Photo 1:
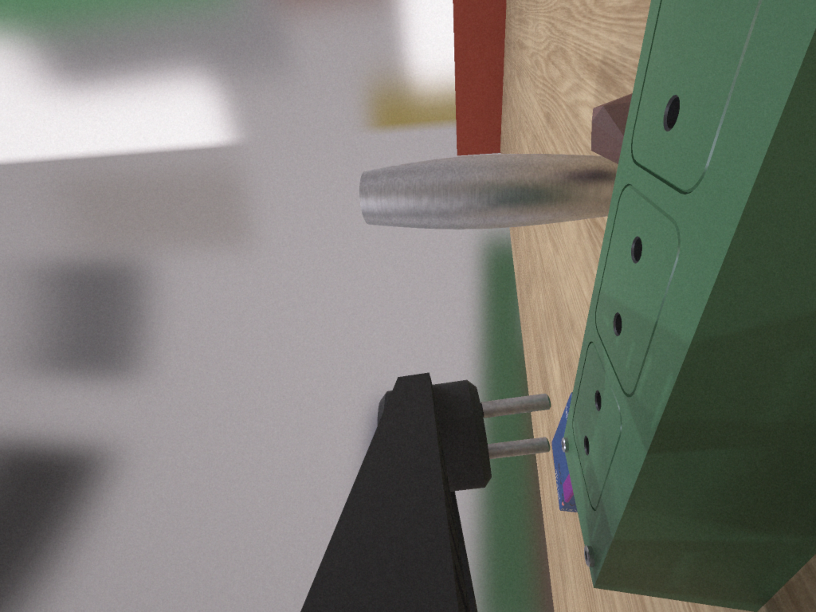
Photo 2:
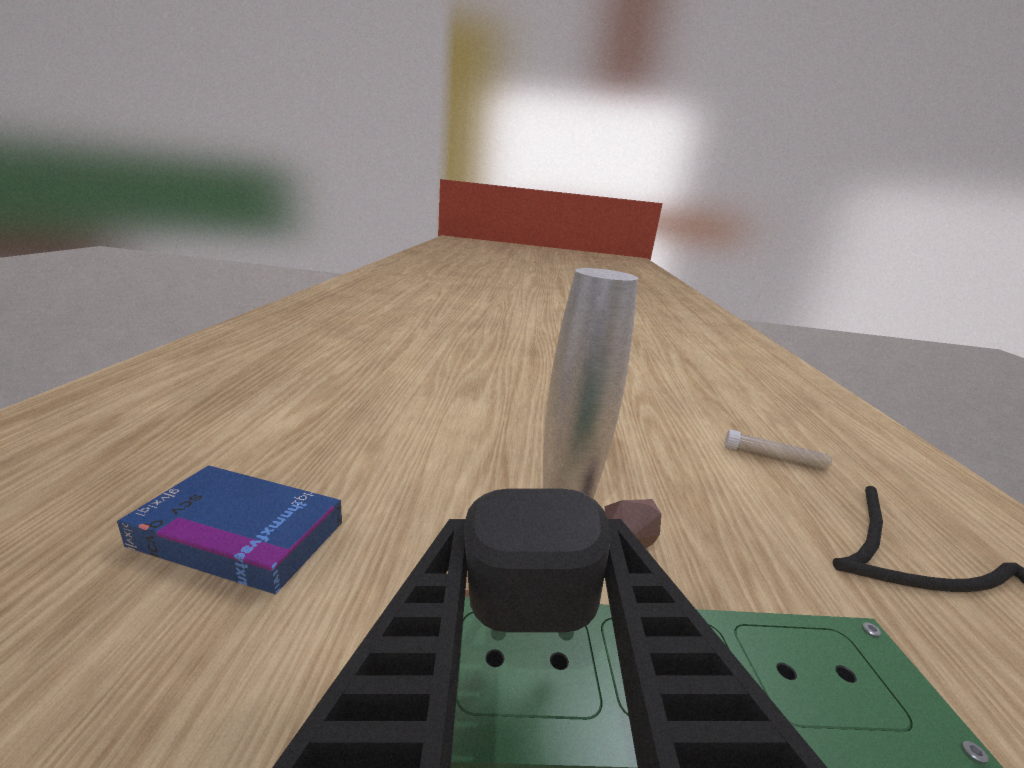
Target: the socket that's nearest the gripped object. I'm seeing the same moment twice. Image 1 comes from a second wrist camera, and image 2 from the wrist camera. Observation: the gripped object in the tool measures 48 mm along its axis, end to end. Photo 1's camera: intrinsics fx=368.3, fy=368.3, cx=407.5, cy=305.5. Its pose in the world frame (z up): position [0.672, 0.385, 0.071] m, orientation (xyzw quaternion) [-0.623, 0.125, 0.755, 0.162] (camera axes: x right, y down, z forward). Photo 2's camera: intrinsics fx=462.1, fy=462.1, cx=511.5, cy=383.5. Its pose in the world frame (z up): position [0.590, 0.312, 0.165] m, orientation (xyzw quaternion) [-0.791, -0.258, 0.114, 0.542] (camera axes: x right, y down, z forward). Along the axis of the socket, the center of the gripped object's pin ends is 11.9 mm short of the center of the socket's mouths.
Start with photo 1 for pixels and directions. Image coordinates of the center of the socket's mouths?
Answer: (592, 424)

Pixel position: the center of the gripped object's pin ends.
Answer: (548, 423)

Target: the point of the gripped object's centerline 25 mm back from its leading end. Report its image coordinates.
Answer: (462, 434)

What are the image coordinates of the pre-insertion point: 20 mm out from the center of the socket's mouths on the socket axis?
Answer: (519, 419)

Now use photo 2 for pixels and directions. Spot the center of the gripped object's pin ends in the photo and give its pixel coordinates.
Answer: (532, 633)

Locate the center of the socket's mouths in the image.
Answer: (527, 659)

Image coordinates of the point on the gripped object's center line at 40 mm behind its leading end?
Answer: (536, 539)

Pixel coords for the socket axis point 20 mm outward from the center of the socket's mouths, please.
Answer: (535, 609)

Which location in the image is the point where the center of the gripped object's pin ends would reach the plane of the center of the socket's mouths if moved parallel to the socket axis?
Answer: (527, 662)

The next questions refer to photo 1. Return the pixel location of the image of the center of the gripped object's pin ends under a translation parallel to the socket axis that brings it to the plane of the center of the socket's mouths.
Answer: (592, 426)

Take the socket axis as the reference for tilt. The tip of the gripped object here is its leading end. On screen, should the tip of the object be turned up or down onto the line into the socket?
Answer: down

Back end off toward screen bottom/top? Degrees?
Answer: Toward screen bottom, 11°

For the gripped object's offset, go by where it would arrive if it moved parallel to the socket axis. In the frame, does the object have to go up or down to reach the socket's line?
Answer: It has to go up in the frame.

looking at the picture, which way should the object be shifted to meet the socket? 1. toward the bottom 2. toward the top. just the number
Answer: 2

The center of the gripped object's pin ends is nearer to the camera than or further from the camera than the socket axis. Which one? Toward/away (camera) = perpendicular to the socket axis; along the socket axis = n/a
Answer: Nearer

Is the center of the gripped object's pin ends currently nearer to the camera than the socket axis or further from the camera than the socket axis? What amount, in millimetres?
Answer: Nearer, 0.6 mm

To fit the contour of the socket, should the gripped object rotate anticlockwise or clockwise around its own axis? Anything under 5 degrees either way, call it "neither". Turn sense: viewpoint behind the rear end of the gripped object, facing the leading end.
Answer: neither

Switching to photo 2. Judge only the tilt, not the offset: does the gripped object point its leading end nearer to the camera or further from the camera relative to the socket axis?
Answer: Further

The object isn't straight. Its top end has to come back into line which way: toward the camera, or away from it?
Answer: away
